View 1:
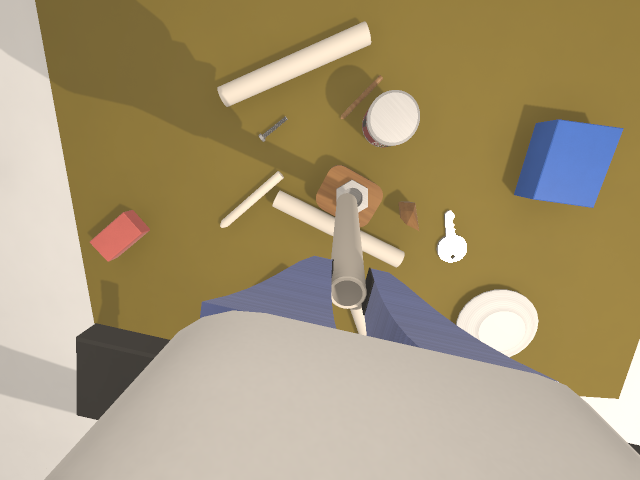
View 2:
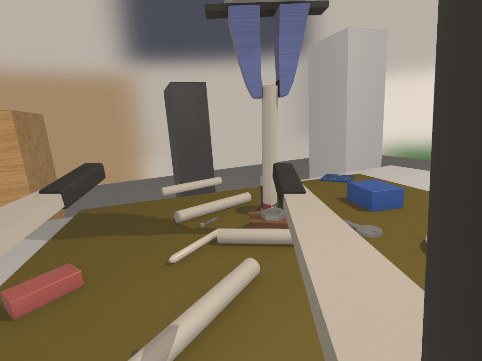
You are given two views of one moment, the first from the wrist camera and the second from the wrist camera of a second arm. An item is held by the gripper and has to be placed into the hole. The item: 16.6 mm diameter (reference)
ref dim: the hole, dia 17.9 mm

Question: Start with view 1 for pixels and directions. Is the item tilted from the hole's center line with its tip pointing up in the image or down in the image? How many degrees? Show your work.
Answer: Tip at [346, 203]
50 mm back along its center line: [346, 225]
If it were straight, that would be at [348, 214]
The difference has a component of 11.4 px down in the image
At about 1.49 px/mm, that's 11.4 / 1.49 = 7.7 mm
Its tail end leans asin(7.7 / 50) = 9° that way, so its tip points up in the image
So: up, 9 degrees
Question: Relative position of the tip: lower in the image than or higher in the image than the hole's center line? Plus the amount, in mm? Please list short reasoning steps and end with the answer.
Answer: Tip at [346, 203], hole at [352, 198]
Gap along the axis ≈ 14.4 mm
Pushed straight in, it lands at [346, 200]
Its miss has a component of 2.4 px down in the image
Scale that way ≈ 1.17 px/mm
Offset = 2.4 / 1.17 = 2.1 mm
So: lower, 2.1 mm
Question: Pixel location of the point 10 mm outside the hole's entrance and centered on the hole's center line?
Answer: [352, 199]
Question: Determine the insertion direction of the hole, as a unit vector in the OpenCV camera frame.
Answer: [0.06, -0.26, 0.96]
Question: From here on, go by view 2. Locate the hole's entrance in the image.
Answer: [273, 211]
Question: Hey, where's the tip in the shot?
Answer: [269, 201]
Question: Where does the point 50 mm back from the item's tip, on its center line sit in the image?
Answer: [269, 161]
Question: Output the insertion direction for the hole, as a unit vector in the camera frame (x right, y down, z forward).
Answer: [0.06, 0.98, 0.21]
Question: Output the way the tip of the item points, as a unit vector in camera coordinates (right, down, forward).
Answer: [0.04, 0.93, 0.36]
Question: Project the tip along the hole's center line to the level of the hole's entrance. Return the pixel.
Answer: [270, 213]
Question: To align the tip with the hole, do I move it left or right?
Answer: right
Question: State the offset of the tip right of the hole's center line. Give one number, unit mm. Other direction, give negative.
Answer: -3.7
